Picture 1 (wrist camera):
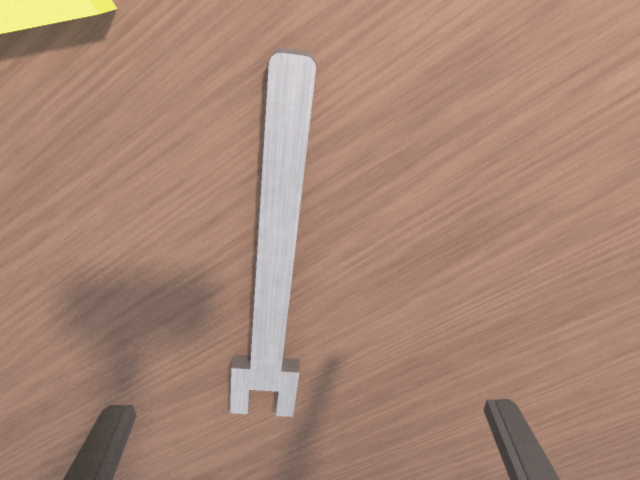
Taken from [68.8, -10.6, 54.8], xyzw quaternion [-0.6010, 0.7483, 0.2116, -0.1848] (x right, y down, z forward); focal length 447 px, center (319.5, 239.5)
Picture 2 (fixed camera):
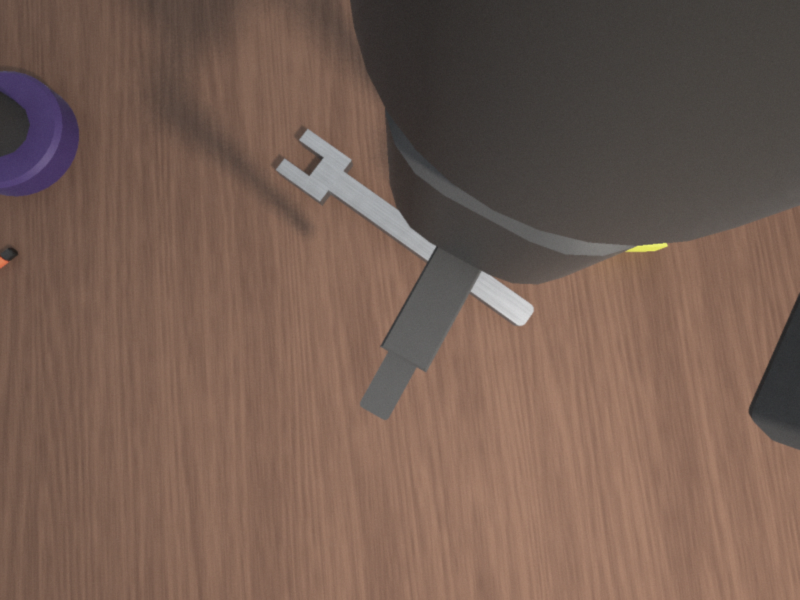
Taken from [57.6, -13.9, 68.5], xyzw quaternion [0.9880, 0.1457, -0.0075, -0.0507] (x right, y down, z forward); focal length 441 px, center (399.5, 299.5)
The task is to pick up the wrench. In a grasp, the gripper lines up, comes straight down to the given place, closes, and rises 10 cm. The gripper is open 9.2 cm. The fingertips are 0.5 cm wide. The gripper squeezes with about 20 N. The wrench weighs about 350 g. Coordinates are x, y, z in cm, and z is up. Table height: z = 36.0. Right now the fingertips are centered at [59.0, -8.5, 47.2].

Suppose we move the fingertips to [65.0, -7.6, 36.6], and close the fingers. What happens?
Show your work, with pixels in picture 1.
Open fingertips: [136, 83] and [370, 83]
Their height above the table: 0.6 cm
Way in: clear.
The fingers overlap it by 0.5 cm from their tips.
Width at the pads: 1.7 cm
Once gripped, the pads press on it head-on.
Weight: about 350 g
Center of mass: [272, 289], 10.5 cm horizontally from the middle of where it's gripped
That's more twist than the pads can resist.
Answer: It swings in the fingers, since they grip too far from its center of mass.
